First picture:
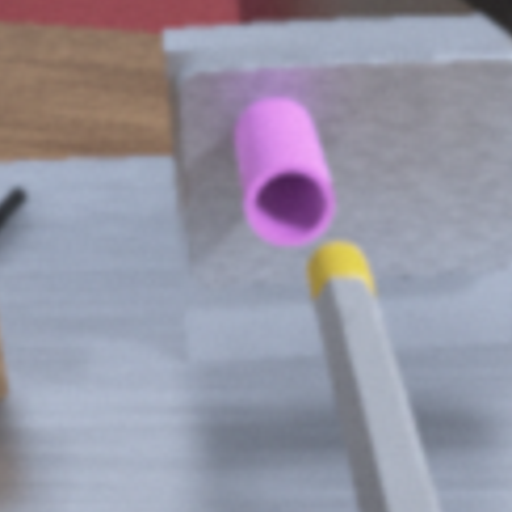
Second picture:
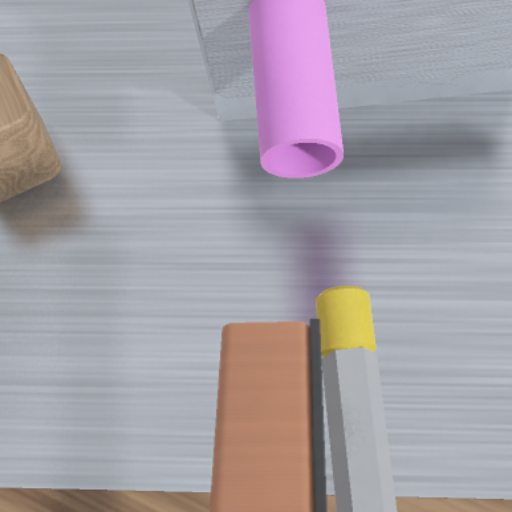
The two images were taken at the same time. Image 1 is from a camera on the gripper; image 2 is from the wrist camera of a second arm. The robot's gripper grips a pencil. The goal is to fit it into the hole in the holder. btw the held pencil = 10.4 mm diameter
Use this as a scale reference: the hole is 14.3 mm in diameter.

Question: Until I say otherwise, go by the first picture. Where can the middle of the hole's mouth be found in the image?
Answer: (290, 205)
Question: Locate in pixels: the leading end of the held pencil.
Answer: (335, 267)
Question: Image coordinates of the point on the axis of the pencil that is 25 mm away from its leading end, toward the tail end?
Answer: (355, 340)
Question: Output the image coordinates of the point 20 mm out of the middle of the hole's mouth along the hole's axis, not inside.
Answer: (300, 250)
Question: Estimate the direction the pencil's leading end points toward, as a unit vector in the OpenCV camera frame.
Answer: [0.00, -0.56, 0.83]
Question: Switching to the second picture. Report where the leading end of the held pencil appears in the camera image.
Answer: (341, 293)
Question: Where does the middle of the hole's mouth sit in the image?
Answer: (302, 159)
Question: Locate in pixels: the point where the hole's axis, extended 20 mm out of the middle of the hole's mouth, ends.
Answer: (311, 247)
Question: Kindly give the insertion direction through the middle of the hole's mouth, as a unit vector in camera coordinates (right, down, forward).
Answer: [-0.08, -0.86, 0.50]
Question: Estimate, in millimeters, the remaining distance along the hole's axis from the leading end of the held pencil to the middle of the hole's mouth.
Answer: 31.0 mm
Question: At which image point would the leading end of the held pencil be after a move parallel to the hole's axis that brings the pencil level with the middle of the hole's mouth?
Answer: (325, 152)
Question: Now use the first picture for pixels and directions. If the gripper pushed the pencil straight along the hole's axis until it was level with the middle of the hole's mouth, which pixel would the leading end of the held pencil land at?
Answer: (315, 195)
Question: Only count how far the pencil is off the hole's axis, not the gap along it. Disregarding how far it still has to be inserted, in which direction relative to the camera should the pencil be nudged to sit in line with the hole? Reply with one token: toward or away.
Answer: away
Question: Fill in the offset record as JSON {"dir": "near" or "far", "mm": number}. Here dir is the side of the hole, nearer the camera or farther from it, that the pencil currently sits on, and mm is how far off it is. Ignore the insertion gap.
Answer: {"dir": "near", "mm": 0.8}
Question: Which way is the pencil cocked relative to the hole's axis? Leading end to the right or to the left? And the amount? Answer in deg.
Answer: 0.0 degrees
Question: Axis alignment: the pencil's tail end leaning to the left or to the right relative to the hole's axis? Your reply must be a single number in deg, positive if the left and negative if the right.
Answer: 0.0
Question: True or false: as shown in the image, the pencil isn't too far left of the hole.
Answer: True
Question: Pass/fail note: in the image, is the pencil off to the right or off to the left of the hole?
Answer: Off to the right
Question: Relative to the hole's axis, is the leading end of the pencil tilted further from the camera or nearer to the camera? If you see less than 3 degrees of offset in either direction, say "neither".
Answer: neither
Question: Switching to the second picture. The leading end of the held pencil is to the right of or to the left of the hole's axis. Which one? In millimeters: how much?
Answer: right, 5.0 mm
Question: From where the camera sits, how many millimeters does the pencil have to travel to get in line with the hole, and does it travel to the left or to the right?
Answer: 5.0 mm, to the left
